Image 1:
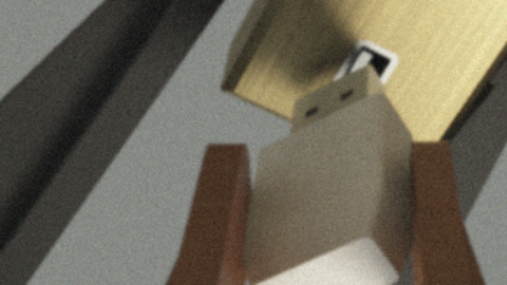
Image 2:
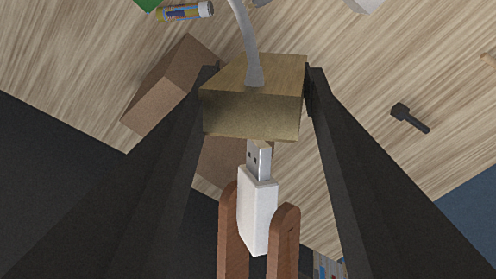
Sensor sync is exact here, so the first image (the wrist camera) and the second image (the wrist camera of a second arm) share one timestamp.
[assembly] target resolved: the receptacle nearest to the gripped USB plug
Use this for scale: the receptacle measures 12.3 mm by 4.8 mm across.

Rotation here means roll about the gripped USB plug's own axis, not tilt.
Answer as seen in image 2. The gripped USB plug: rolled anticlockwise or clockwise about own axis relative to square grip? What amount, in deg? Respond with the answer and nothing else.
29° clockwise

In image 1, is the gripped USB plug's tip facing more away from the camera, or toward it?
away

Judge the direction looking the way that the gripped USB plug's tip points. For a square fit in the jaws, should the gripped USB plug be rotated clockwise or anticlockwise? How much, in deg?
29° clockwise

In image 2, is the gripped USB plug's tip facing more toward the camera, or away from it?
toward

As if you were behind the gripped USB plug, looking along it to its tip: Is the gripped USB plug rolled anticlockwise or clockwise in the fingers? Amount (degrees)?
29° anticlockwise

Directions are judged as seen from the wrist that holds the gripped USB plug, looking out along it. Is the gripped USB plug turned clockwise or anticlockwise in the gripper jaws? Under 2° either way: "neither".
anticlockwise
